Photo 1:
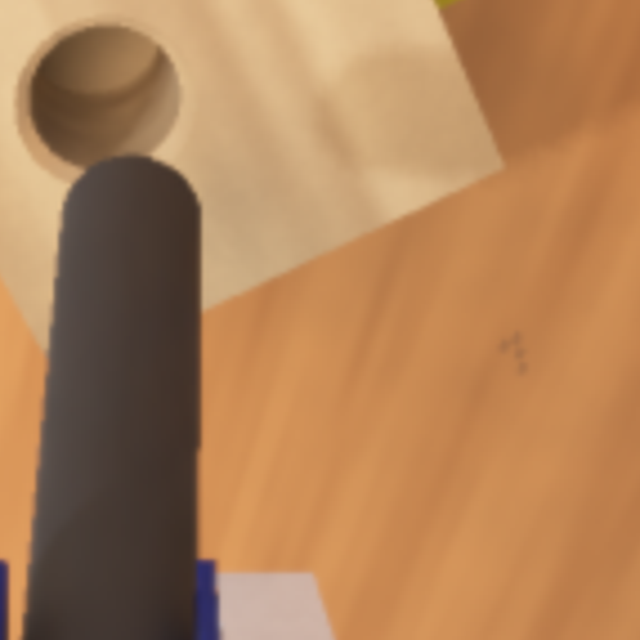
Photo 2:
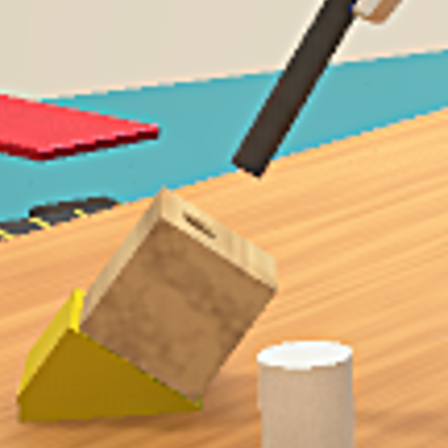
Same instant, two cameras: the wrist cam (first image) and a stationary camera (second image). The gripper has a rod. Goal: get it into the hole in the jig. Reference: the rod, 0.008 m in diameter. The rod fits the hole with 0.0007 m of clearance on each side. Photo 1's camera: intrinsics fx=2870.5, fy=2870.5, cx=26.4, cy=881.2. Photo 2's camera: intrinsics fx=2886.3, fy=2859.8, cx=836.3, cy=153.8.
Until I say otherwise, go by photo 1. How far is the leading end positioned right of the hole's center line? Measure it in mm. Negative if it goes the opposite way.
0
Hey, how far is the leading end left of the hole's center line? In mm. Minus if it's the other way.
0
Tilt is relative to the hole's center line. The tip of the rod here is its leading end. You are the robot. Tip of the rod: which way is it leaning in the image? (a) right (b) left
a
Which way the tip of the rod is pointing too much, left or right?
It points too much to the right.
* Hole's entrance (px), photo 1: (105, 104)
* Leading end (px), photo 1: (131, 221)
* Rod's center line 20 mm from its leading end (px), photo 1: (122, 398)
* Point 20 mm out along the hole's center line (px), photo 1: (129, 247)
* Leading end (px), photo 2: (246, 169)
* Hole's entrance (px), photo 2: (202, 226)
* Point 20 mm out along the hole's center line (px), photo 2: (253, 157)
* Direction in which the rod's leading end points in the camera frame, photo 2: [-0.51, 0.86, 0.06]
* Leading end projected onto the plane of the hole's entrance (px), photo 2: (203, 227)
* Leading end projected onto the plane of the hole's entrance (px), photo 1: (111, 103)
